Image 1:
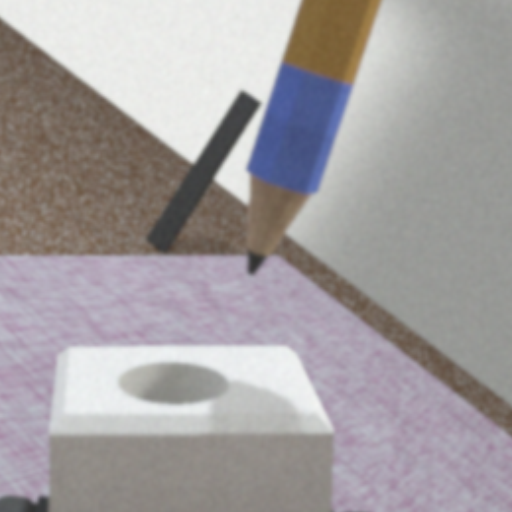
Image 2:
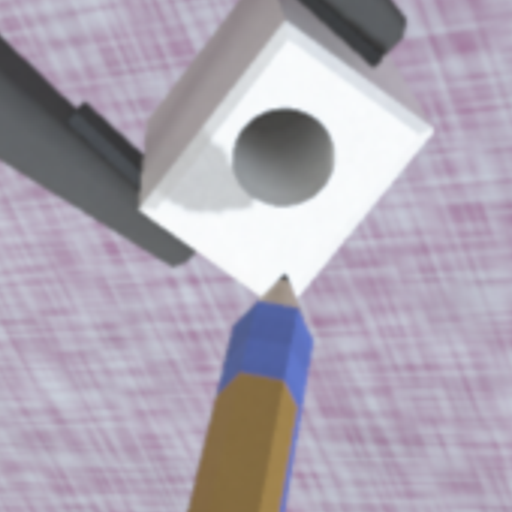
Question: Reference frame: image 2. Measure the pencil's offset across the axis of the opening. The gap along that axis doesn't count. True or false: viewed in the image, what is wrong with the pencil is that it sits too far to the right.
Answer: False

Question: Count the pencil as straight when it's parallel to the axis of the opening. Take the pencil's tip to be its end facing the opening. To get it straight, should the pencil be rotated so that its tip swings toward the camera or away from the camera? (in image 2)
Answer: Away from the camera

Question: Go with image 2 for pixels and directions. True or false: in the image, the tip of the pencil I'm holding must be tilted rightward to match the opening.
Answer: False

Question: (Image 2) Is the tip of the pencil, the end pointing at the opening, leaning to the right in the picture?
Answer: Yes

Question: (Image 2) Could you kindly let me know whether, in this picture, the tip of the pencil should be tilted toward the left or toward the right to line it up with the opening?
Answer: The tip should be tilted toward the left.

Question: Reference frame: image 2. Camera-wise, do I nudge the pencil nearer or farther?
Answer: nearer
